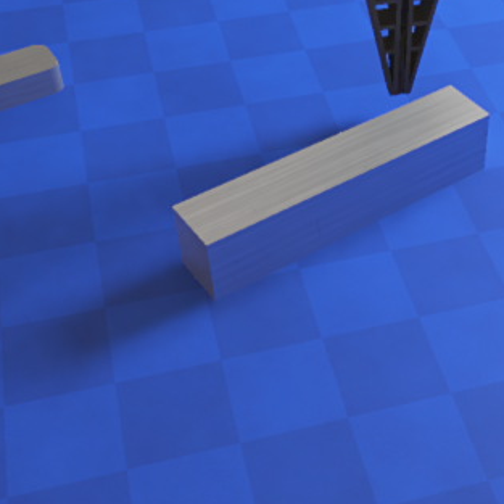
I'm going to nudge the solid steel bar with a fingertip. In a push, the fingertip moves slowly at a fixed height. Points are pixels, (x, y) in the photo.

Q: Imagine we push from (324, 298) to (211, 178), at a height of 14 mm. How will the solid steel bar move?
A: It slides, and turns clockwise by about 35° (seen from above).
